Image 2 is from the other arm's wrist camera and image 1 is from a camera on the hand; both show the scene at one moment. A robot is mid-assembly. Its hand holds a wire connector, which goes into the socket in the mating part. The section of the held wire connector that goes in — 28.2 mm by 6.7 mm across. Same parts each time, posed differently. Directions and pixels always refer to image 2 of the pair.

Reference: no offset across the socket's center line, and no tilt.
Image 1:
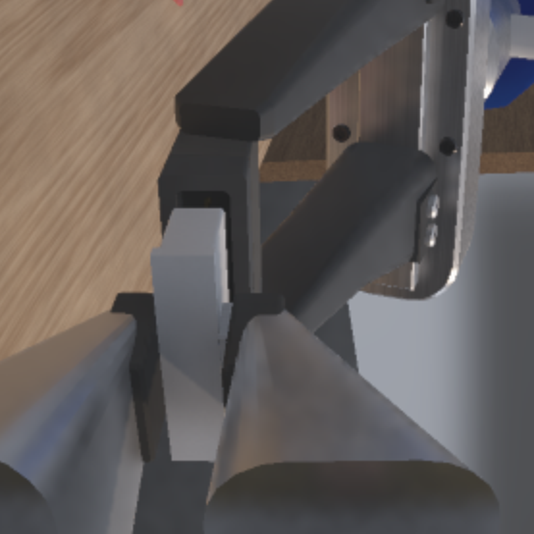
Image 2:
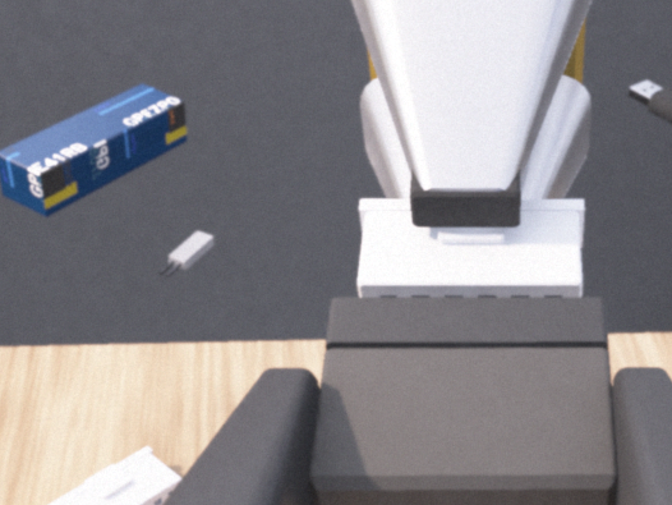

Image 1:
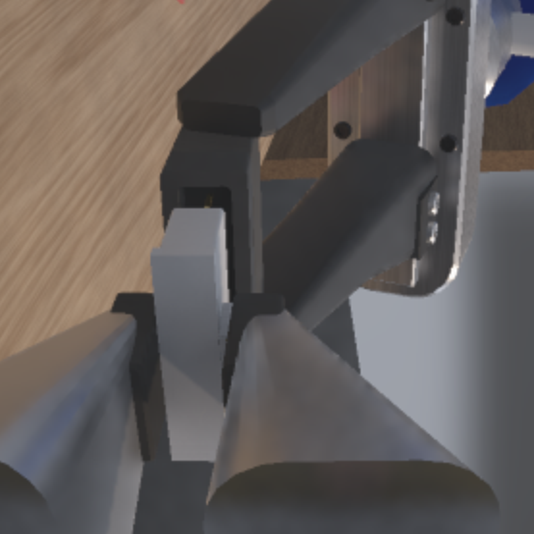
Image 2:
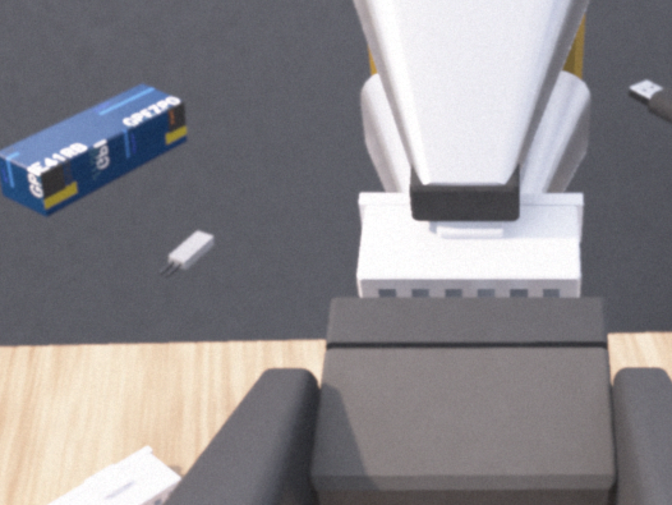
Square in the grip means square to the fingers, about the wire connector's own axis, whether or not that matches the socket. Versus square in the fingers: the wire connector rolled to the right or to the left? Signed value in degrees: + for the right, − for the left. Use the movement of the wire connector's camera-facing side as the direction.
0
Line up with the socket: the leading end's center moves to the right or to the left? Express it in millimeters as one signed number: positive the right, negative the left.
0.2
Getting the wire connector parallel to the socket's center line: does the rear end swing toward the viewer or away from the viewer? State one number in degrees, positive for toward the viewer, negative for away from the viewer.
0
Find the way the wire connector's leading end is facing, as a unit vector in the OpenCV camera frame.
[0.01, 0.76, -0.64]

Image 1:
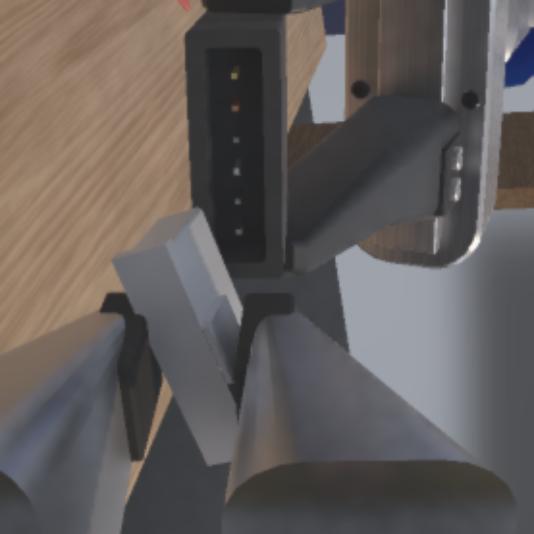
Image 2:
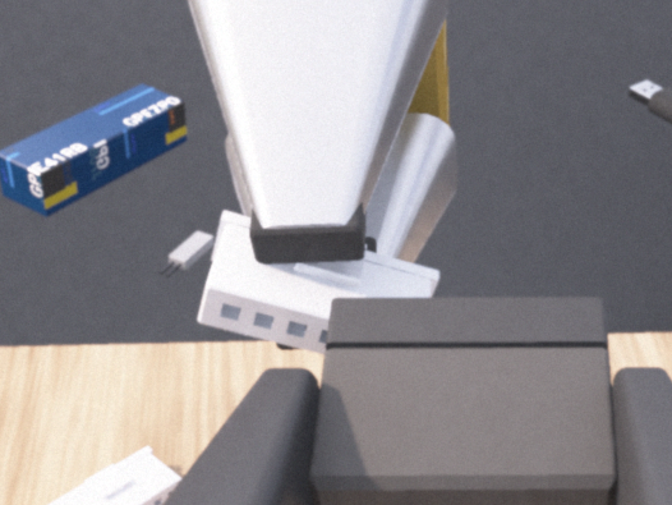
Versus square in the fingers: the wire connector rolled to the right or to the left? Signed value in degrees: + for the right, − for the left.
20
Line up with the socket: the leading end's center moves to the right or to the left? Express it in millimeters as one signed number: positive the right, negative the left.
19.5
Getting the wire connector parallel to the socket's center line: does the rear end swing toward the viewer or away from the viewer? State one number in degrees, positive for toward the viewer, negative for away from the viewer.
8
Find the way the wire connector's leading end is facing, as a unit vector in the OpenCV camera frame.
[0.01, 0.66, -0.75]

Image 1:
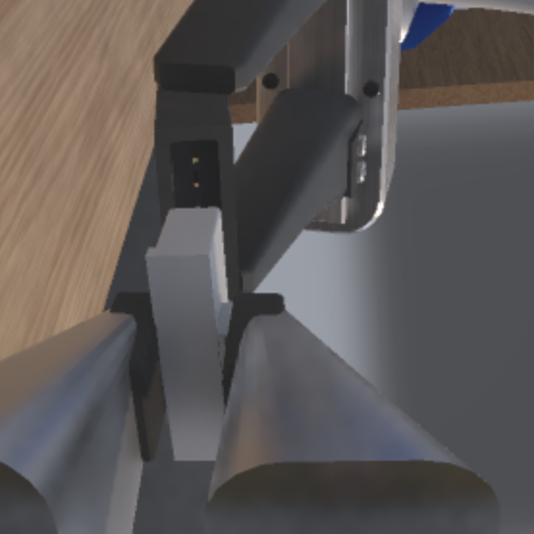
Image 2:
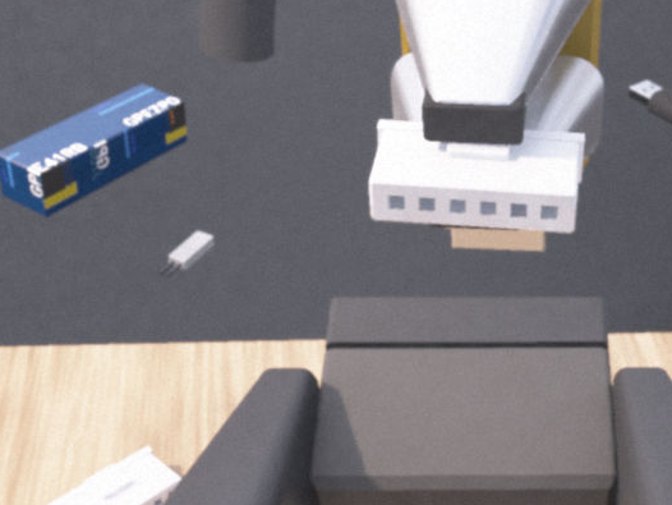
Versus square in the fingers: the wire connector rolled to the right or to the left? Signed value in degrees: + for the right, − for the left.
2
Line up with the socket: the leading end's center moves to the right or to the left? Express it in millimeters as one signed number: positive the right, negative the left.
0.1
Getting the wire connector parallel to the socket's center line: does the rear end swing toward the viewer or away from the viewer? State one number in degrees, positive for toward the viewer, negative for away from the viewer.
8
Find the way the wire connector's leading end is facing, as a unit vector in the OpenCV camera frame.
[-0.05, 0.66, -0.75]

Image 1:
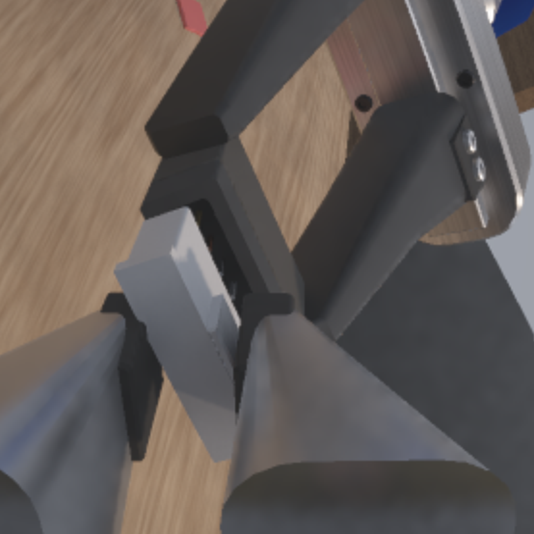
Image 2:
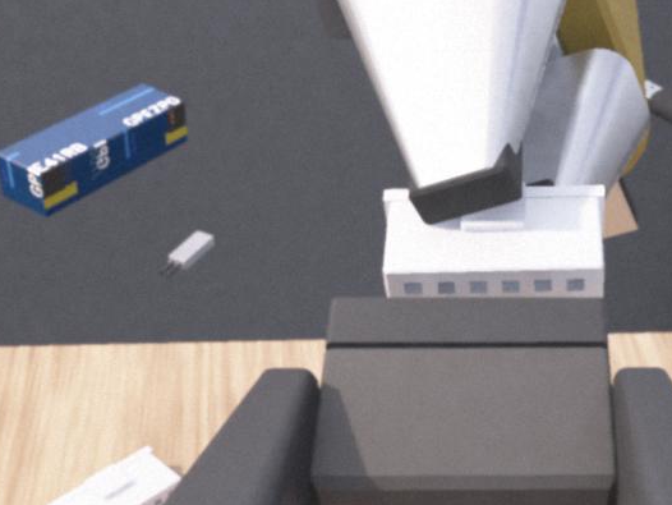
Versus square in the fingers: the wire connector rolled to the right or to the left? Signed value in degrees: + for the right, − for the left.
19
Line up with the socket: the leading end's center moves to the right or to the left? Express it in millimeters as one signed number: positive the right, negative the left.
-3.0
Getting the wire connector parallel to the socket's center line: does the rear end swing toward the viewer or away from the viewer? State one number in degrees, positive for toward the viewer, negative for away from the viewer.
0
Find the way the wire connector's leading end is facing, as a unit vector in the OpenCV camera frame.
[0.02, 0.76, -0.65]

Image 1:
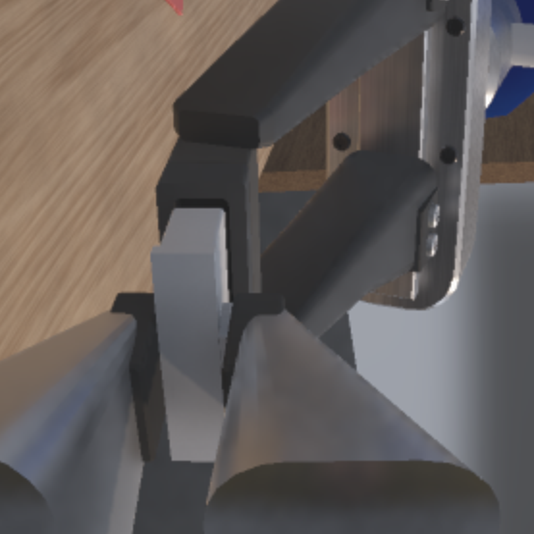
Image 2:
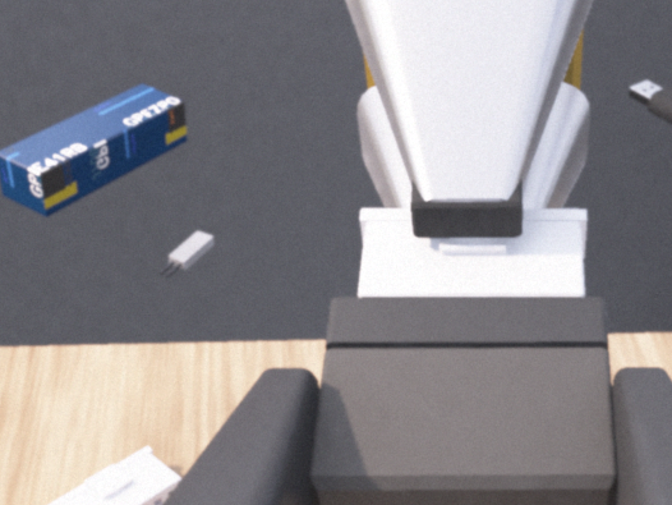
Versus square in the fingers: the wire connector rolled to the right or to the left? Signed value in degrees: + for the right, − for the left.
0
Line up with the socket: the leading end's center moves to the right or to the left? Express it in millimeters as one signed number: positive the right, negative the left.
-0.2
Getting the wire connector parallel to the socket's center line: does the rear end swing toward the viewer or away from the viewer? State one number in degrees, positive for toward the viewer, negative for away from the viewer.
0
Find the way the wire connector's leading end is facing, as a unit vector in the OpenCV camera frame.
[0.01, 0.76, -0.65]
